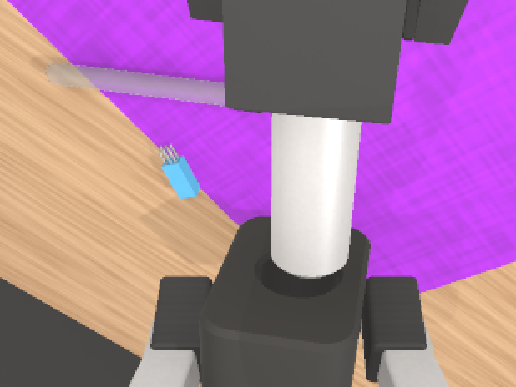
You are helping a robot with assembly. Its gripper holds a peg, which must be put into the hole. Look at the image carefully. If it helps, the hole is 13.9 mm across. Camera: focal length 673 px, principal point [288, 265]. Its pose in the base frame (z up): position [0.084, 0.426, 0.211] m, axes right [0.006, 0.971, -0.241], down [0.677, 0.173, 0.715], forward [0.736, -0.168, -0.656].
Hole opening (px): [298, 270]

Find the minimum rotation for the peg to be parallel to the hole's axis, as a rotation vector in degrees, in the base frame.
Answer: [0, -3, -1]
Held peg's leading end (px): [308, 261]

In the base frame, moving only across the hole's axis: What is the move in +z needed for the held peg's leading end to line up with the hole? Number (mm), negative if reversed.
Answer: 2.7
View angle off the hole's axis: 56°

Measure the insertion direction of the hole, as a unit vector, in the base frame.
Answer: [0.97, 0.00, 0.24]
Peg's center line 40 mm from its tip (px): [320, 36]

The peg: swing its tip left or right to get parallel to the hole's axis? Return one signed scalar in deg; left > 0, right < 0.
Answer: 1
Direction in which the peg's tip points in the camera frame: [-0.03, 0.80, 0.61]
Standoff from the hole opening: 0.4 mm
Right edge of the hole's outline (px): [338, 273]
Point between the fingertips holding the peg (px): [320, 26]
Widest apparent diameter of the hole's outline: 79 px
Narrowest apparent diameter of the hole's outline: 45 px
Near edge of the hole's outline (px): [296, 294]
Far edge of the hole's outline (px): [300, 249]

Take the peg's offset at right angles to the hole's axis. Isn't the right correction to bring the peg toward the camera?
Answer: Yes

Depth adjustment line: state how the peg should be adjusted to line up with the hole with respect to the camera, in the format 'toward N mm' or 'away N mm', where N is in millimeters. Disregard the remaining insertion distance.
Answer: toward 2.5 mm
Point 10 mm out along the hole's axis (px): [302, 221]

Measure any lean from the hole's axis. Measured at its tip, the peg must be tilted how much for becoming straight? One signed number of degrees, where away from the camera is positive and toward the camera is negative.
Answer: -3°

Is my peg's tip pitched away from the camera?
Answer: Yes.
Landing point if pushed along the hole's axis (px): [308, 263]
